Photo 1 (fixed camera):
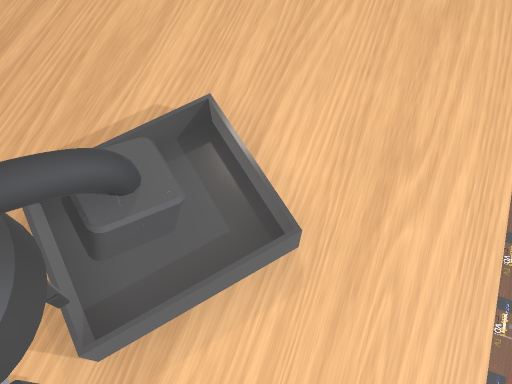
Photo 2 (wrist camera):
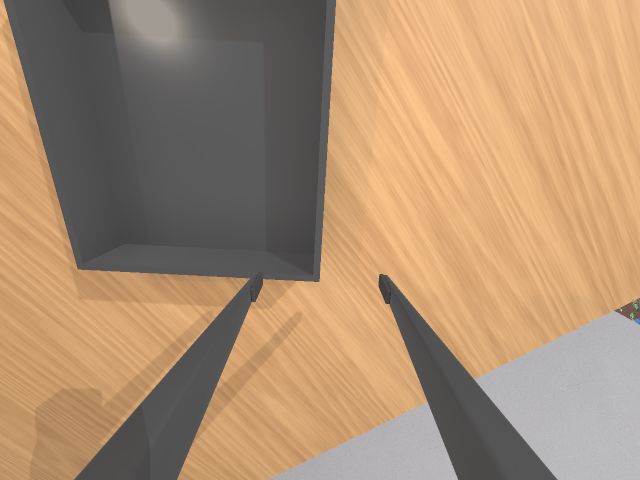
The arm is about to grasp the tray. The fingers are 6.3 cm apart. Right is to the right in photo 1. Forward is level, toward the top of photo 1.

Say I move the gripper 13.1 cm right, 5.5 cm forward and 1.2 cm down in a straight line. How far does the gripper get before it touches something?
All the way
